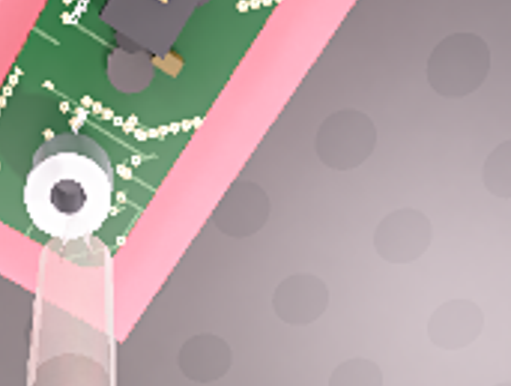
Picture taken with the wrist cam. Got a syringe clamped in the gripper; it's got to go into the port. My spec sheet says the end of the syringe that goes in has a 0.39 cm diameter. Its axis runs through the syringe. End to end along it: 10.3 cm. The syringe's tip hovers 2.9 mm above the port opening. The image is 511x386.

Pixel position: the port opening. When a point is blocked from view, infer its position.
(68, 196)
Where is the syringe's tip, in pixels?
(77, 227)
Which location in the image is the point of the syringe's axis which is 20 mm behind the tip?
(74, 292)
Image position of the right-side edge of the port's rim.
(86, 199)
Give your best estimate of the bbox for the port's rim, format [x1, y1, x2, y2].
[49, 178, 86, 214]
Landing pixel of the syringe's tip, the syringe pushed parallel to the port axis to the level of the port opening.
(77, 220)
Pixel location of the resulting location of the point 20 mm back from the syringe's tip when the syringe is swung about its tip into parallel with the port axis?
(70, 285)
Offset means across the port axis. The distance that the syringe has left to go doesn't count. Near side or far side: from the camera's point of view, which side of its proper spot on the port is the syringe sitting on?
Far side
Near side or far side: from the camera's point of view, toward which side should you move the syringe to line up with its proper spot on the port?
Near side
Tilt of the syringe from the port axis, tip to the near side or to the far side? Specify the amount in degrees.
2° to the near side
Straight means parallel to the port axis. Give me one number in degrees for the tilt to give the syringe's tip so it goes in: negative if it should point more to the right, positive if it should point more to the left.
-2°
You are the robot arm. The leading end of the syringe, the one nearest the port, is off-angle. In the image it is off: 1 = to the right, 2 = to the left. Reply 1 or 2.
2
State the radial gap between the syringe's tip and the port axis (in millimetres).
4
